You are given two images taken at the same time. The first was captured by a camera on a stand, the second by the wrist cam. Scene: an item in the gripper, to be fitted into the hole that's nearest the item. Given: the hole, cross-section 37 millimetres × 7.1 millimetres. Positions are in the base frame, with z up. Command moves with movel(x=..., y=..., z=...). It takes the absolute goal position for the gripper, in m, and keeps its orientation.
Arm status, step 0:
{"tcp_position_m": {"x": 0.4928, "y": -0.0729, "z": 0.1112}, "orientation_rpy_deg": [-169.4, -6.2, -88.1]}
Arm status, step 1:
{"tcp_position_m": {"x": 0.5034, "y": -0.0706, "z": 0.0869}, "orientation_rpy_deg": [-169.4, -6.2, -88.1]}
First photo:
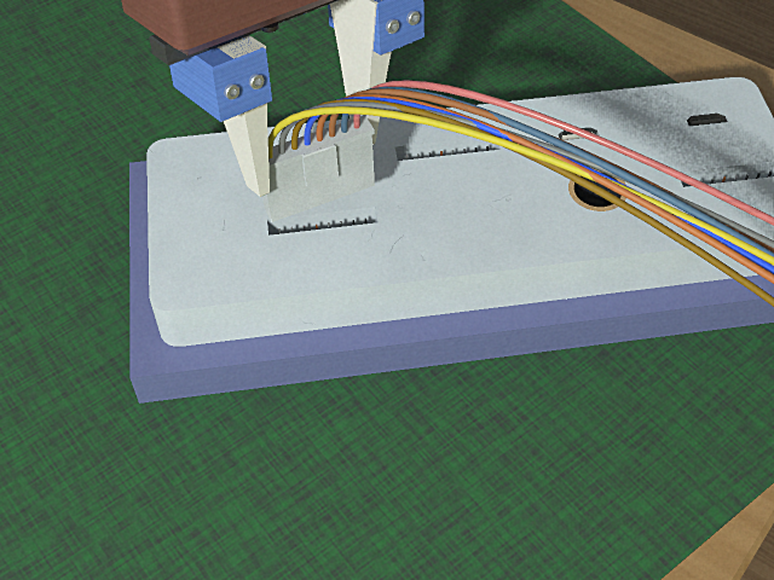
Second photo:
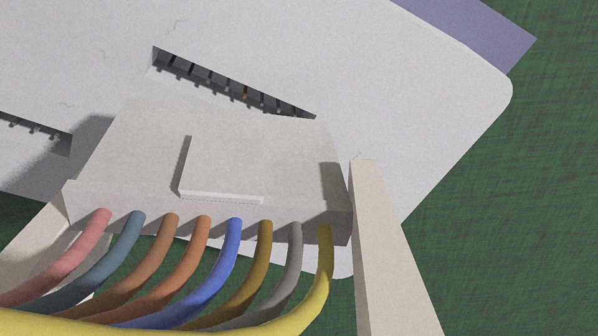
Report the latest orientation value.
[-169.4, -6.2, -88.1]
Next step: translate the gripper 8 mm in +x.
movel(x=0.5114, y=-0.0706, z=0.0869)
